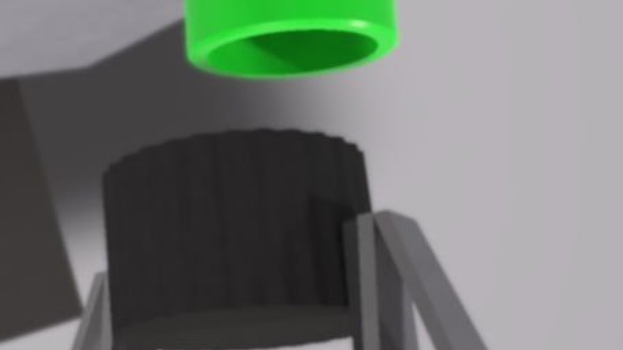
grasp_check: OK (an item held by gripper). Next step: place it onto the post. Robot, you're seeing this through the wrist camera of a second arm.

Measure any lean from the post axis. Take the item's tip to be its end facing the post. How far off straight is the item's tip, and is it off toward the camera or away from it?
7°, away from the camera

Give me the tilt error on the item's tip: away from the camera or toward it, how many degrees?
Away from the camera, 7°

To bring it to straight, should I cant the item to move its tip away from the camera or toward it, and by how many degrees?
Tip toward the camera, 7°

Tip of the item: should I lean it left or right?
Right.

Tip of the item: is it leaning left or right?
Left.

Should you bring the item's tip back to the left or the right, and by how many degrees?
The right, 3°

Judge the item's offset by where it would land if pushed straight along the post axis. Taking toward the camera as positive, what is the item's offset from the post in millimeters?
-5.3 mm

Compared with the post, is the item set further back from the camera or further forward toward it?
Further back

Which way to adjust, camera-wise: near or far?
Near.

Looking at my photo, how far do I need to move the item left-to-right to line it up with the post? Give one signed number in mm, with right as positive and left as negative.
+7.9 mm

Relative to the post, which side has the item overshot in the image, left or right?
Left
